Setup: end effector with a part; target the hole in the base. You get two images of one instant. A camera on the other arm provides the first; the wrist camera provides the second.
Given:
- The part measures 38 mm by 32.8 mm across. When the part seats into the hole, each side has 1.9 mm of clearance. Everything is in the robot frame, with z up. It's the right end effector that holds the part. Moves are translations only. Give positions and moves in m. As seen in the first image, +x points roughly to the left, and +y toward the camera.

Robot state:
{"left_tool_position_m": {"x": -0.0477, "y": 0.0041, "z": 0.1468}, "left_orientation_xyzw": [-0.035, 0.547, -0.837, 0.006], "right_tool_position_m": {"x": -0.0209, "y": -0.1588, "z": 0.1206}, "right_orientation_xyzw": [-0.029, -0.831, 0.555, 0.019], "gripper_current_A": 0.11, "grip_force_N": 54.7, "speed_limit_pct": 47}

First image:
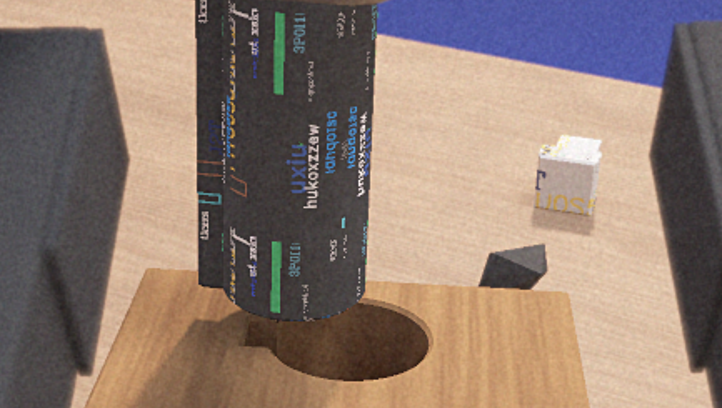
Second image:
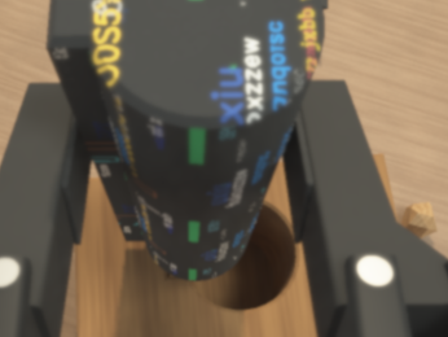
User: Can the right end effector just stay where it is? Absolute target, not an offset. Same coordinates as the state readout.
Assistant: {"x": -0.0209, "y": -0.1588, "z": 0.1206}
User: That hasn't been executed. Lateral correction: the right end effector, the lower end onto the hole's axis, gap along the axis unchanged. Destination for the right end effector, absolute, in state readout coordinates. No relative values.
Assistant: {"x": -0.0343, "y": -0.1523, "z": 0.1206}
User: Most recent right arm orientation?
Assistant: [-0.029, -0.831, 0.555, 0.019]
